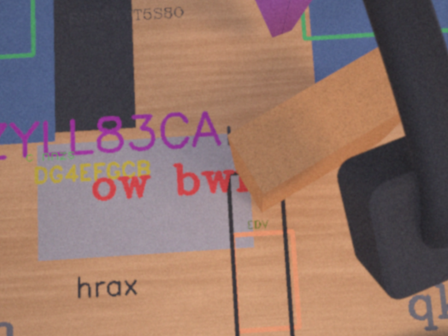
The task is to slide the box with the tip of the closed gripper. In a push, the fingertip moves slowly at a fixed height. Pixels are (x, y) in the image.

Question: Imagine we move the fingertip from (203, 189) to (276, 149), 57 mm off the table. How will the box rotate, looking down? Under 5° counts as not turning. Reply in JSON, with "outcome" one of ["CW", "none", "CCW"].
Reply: {"outcome": "none"}

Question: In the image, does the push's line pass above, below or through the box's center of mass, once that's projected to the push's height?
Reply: Through it

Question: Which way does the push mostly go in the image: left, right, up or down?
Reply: right
